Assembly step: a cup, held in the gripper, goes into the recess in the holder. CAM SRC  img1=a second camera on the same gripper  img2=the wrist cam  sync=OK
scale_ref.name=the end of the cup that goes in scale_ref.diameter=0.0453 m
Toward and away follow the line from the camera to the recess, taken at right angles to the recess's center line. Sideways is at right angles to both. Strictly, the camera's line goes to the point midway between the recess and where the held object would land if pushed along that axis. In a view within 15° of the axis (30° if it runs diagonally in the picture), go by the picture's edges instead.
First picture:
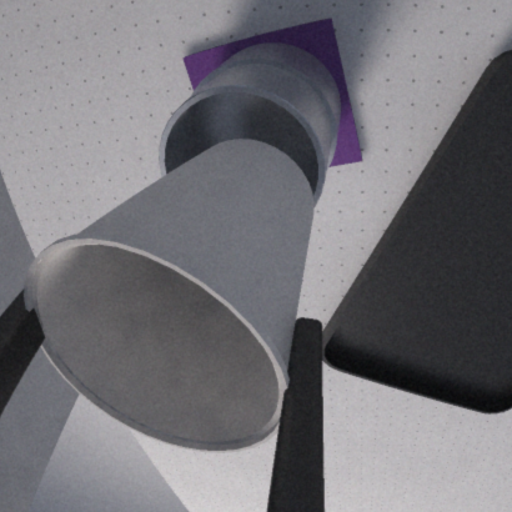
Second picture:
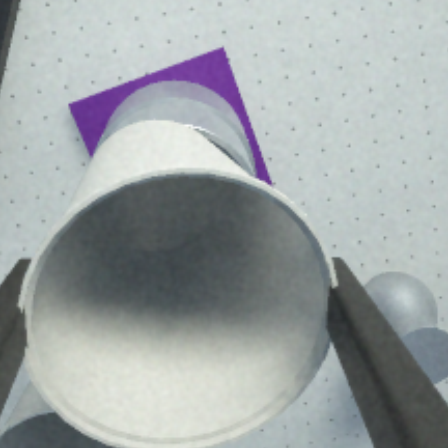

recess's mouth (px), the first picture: [238, 169]
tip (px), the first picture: [249, 201]
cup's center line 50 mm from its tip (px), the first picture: [188, 293]
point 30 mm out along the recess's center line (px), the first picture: [214, 215]
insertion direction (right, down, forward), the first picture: [0.03, -0.60, 0.80]
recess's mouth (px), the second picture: [172, 210]
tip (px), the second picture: [156, 188]
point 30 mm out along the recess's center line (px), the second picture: [170, 250]
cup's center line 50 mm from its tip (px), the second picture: [170, 261]
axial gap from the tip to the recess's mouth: 4.5 mm
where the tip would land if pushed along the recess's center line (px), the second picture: [156, 183]
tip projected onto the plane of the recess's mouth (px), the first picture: [251, 195]
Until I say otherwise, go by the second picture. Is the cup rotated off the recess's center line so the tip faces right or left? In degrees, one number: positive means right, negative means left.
-6.6
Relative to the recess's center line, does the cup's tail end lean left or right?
right
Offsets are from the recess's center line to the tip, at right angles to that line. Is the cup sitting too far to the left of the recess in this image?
Yes
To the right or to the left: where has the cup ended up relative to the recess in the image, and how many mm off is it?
To the left, 5.8 mm
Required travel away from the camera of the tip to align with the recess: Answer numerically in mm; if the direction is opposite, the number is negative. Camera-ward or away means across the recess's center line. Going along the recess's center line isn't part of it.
8.9
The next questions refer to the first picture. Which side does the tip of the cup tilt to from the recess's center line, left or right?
right
